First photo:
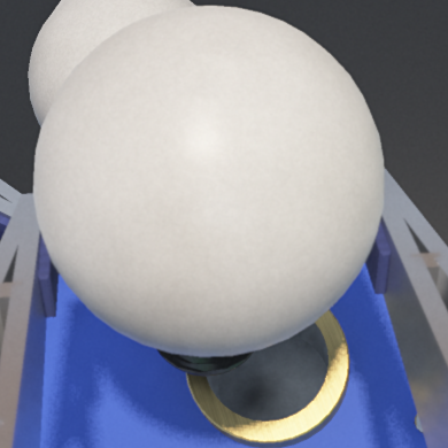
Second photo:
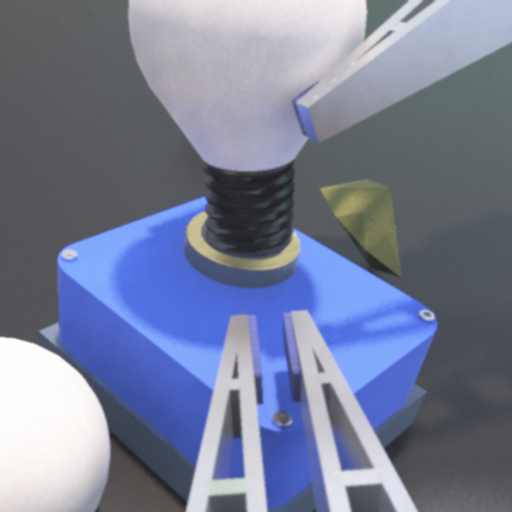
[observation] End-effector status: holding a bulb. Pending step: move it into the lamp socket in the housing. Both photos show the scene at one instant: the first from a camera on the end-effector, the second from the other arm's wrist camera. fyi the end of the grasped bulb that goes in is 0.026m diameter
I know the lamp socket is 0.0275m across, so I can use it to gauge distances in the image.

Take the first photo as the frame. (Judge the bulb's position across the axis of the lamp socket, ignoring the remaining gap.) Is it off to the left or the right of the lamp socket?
left
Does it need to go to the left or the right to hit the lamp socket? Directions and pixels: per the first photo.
right
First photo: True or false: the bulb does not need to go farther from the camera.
True
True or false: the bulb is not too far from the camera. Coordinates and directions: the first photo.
False
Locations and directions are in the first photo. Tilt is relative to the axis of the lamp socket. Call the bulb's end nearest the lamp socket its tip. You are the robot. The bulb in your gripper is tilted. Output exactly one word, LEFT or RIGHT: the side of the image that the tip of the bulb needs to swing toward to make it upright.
RIGHT
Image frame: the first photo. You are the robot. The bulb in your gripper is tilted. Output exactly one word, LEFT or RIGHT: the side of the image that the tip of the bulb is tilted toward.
LEFT
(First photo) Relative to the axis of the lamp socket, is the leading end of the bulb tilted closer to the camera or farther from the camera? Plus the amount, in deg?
3° closer
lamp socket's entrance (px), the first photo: (265, 358)
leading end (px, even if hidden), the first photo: (205, 322)
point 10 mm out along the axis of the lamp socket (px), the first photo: (262, 347)
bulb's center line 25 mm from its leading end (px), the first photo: (206, 272)
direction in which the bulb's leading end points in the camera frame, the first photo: [0.03, 0.51, 0.86]
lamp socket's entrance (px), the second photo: (244, 235)
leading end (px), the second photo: (249, 238)
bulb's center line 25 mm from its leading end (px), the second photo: (248, 156)
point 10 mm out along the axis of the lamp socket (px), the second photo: (248, 207)
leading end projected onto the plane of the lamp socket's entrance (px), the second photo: (245, 260)
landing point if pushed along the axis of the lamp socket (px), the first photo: (210, 332)
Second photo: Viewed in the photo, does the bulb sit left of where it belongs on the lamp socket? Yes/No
No
